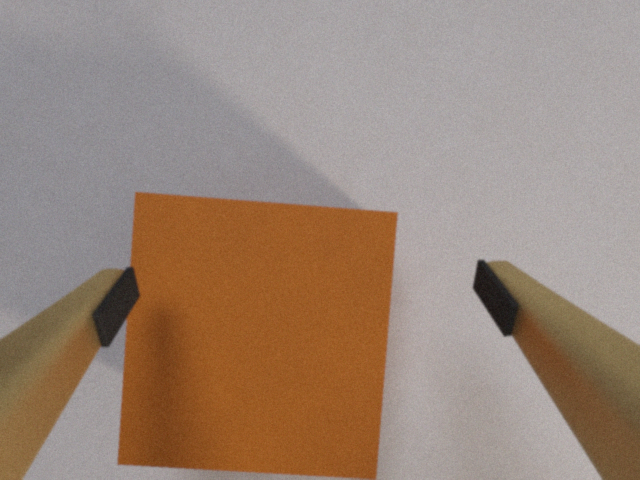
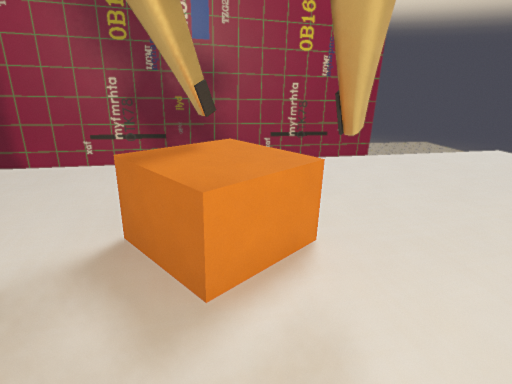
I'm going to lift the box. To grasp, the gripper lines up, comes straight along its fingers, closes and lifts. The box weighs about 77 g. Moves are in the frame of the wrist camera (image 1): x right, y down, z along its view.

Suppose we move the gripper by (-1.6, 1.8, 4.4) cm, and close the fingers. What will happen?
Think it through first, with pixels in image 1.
Open fingertips: (146, 320) and (385, 314)
Their height above the table: 2.4 cm
Way in: clear.
The fingers overlap it by 3.0 cm from their tips.
Width at the pads: 7.8 cm
Once gripped, the pads press on it about 5° from head-on.
Weight: about 77 g
Center of mass: (265, 320)
The pads can hold that.
Answer: It's held firmly, and lifts cleanly.
